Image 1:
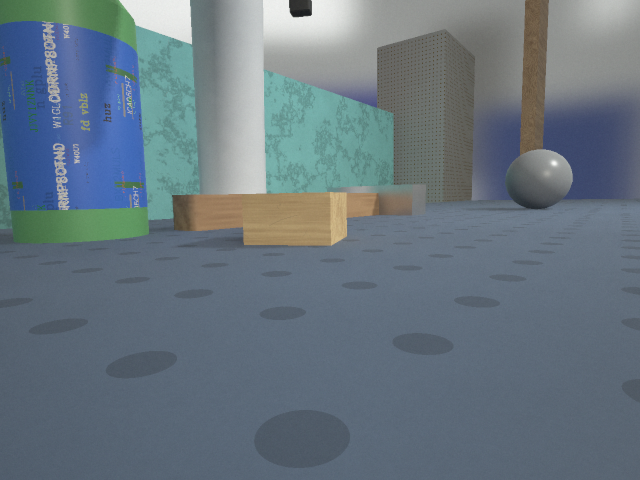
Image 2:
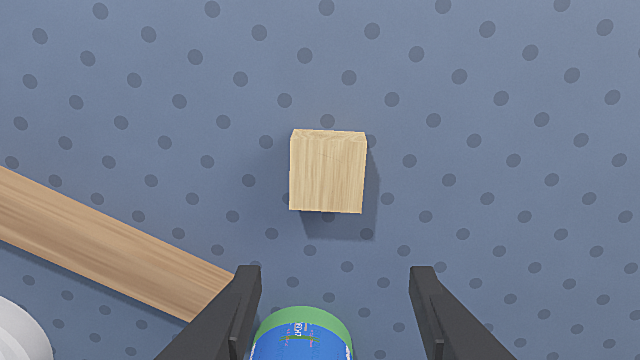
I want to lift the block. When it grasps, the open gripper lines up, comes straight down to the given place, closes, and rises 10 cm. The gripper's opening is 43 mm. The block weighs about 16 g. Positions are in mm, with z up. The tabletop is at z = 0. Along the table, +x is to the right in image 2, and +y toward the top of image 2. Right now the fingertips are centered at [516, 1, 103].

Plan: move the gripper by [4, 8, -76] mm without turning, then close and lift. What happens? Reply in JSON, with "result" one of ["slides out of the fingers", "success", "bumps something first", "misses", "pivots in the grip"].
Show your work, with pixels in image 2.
Open fingertips: [297, 169] and [391, 169]
Their height above the table: 27 mm
Way in: clear.
Between the pads: nothing. They close 6 mm short of it.
Answer: {"result": "misses"}

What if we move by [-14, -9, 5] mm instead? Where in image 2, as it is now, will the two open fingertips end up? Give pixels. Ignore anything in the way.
[211, 313] and [360, 314]

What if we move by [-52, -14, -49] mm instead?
[159, 238] and [261, 238]

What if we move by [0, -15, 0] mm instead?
[264, 319] and [405, 321]

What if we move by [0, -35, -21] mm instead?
[275, 326] and [391, 327]

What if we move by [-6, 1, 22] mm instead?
[222, 326] and [401, 328]

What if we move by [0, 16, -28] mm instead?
[272, 192] and [398, 192]

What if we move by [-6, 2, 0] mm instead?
[241, 273] and [389, 274]
